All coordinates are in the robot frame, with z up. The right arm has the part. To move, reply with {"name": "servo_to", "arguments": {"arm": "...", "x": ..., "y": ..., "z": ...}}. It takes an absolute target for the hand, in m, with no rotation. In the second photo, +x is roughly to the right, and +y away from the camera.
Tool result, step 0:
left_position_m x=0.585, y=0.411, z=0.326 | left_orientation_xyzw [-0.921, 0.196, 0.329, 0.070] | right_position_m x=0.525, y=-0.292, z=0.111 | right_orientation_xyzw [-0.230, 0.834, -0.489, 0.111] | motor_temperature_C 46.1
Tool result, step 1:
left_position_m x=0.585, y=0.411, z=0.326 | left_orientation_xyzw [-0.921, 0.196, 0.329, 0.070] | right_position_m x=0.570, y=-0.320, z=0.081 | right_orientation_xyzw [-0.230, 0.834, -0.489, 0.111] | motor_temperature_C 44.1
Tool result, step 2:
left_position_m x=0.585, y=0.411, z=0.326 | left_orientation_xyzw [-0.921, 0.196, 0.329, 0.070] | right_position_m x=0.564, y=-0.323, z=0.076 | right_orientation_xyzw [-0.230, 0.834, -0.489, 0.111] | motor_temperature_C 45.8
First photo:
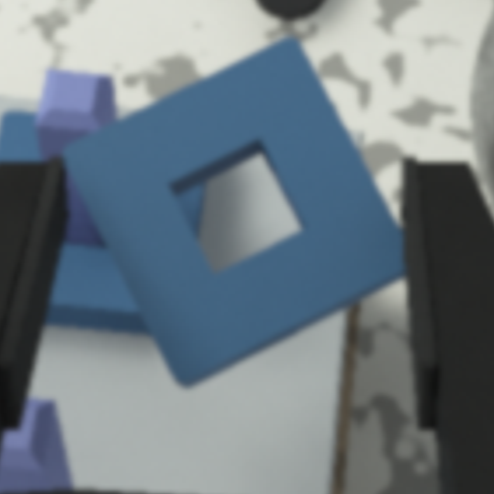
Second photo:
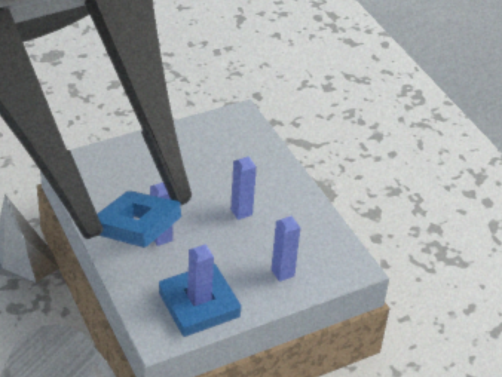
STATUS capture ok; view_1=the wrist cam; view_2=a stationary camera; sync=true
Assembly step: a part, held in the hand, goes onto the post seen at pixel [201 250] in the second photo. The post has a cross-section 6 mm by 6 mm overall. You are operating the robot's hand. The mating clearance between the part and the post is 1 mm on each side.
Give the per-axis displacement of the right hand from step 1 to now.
x=-0.006, y=-0.003, z=-0.005
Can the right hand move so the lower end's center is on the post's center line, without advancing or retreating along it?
{"name": "servo_to", "arguments": {"arm": "right", "x": 0.584, "y": -0.329, "z": 0.076}}
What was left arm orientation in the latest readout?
[-0.921, 0.196, 0.329, 0.070]
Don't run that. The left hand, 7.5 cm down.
{"name": "servo_to", "arguments": {"arm": "left", "x": 0.585, "y": 0.411, "z": 0.251}}
